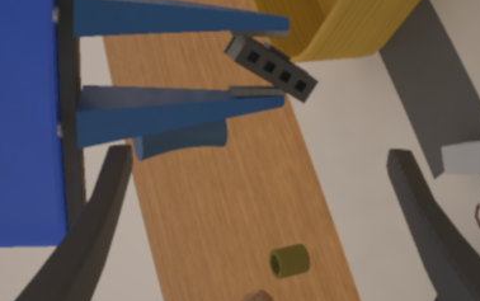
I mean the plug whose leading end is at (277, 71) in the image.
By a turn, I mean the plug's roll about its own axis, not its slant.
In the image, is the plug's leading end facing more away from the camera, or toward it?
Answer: Toward

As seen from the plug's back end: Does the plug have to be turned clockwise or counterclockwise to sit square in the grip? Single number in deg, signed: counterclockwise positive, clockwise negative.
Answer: -30.3

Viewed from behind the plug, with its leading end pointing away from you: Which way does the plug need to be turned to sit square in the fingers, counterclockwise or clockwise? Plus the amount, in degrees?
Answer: 30.3 deg clockwise

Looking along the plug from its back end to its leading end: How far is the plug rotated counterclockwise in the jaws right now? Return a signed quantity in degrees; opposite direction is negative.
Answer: 30.3
